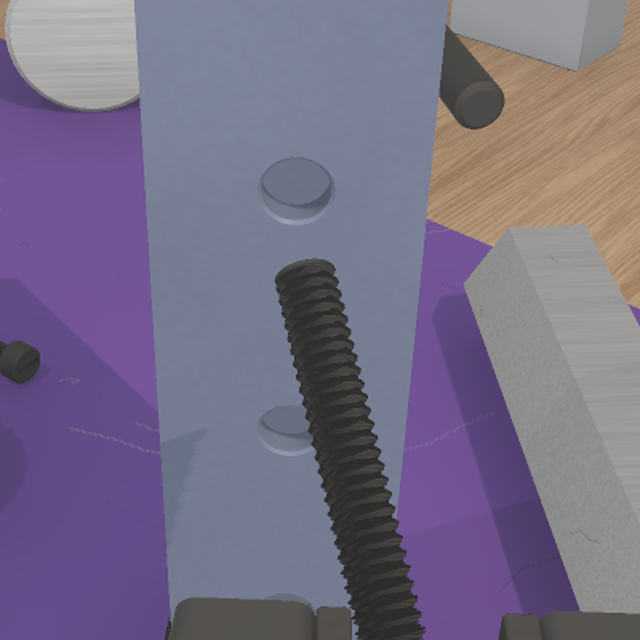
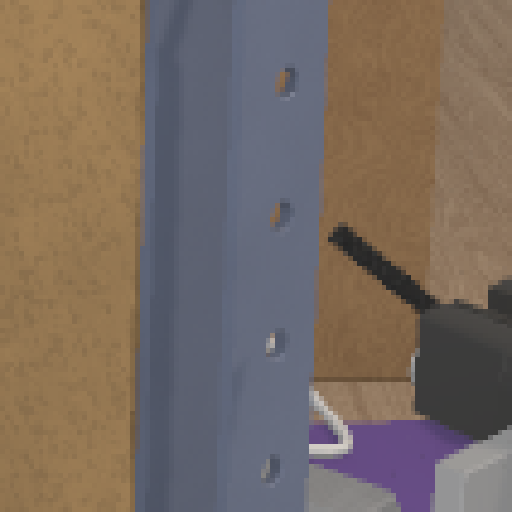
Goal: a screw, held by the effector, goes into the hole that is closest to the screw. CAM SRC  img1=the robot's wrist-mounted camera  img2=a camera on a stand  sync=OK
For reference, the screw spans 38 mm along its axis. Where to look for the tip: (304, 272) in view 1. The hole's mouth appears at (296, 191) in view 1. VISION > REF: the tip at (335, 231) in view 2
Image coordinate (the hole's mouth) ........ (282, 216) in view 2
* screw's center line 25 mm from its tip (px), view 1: (379, 584)
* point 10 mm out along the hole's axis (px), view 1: (295, 253)
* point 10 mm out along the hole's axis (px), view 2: (320, 229)
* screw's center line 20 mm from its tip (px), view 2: (415, 296)
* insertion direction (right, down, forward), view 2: [-0.71, -0.21, 0.67]
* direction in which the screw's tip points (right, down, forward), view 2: [-0.75, -0.61, 0.27]
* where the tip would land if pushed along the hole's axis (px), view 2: (285, 214)
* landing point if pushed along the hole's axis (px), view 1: (304, 188)

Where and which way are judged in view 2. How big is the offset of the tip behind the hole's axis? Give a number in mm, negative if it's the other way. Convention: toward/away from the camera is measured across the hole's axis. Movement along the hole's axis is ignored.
+0.5

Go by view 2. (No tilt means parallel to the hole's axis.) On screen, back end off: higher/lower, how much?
Lower, 20.4°

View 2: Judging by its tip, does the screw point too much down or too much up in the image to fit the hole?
up

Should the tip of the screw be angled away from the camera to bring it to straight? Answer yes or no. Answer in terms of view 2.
yes

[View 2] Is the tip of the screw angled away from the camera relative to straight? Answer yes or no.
no
